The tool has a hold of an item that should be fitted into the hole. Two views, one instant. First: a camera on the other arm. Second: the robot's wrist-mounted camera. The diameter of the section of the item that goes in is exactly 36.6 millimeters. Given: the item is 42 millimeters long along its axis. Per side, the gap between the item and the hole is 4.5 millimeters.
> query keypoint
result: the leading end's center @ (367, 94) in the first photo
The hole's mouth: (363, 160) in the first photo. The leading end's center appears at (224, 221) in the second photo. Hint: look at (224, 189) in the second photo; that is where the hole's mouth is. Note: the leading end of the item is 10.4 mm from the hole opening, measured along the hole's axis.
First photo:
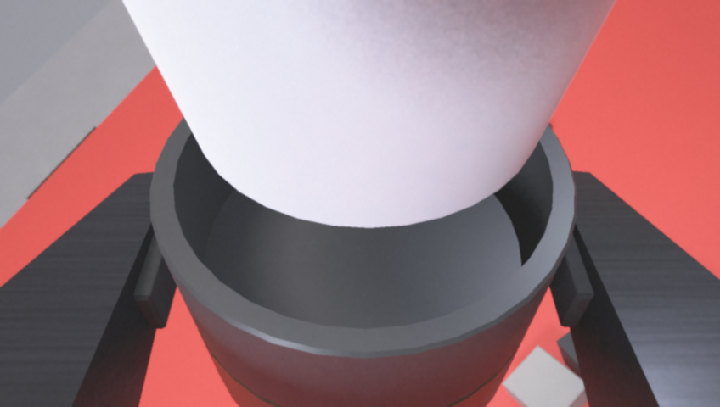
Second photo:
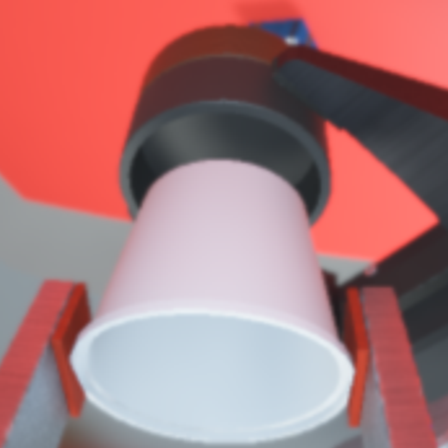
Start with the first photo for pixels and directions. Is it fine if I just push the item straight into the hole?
Yes. It's lined up and straight, so push it straight in.
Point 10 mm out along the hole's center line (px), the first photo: (363, 95)
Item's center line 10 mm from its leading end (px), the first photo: (367, 9)
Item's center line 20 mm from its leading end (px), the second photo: (218, 293)
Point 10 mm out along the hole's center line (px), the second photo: (221, 220)
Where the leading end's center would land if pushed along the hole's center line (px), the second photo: (226, 189)
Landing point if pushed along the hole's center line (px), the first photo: (366, 163)
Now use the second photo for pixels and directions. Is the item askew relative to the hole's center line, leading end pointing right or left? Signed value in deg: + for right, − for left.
0
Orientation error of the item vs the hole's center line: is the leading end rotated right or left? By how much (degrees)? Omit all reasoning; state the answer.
0°
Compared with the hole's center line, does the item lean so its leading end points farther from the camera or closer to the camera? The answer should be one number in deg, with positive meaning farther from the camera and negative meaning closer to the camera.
0
